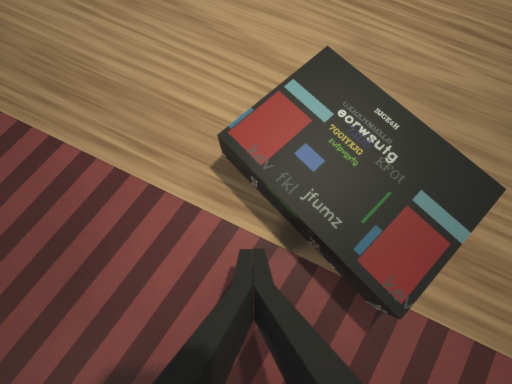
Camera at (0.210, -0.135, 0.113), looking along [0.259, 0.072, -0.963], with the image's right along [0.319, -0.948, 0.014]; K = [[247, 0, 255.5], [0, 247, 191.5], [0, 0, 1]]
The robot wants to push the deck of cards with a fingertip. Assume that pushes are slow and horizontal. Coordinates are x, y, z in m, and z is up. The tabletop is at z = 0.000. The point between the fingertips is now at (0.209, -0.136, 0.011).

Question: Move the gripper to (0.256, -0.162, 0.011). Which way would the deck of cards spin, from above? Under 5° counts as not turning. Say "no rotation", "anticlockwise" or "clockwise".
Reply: no rotation
